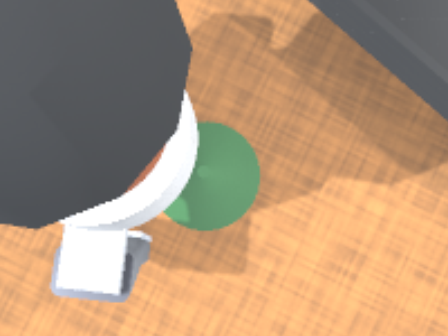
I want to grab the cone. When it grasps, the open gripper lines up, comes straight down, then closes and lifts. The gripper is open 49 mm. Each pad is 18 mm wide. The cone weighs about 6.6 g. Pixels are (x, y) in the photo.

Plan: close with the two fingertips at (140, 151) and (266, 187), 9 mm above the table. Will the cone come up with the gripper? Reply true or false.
false
